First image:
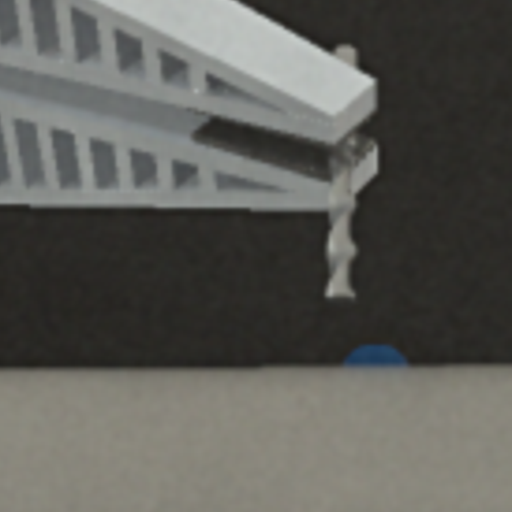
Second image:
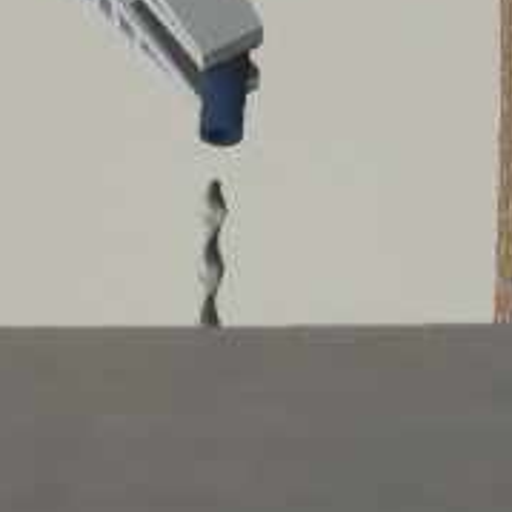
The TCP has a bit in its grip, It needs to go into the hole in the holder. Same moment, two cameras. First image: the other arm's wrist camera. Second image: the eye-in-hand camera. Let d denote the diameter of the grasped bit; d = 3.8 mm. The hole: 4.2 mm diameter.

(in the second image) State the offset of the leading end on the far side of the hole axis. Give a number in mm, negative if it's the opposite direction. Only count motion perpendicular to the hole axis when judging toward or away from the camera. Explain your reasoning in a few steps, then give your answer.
The second image: leading end at (215, 185), hole at (220, 135)
The first image: leading end at (341, 300), hole at (375, 366)
Let g be the gap along the axis, d the offset away from the second image's camera, and s the offset to the right in the second image
s ≈ 0.0 mm
In the second image it looks 7.5 mm out along the axis: 0.86 g + 0.51 d = 7.5
In the first image it looks -3.9 mm across the axis (right is positive): 1.0 d + 0.04 s = -3.9
Solving: g = 11.0 mm, d = -3.9 mm
So: -3.9

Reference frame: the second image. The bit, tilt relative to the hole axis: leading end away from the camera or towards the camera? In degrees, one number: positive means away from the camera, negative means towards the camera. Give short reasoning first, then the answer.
If it were straight, the bit would be seen about 62° from end-on
It's seen about 62° from end-on
Its rear end leans 62 - 62 = 0°
So: 0

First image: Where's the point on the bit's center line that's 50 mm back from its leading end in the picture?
(344, 78)

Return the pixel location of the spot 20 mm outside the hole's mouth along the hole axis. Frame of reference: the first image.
(374, 250)

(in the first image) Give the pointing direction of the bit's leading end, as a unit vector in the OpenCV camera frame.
[0.02, 0.68, -0.73]

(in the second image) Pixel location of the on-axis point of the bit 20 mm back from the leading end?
(209, 308)

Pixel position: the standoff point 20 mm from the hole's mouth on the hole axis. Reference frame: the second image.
(209, 249)

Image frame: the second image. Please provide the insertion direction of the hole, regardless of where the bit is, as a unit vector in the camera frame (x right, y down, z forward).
[0.07, -0.92, 0.39]

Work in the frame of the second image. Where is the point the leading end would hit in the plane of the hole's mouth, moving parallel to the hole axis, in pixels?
(221, 122)

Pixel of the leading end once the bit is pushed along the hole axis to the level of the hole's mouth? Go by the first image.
(340, 367)
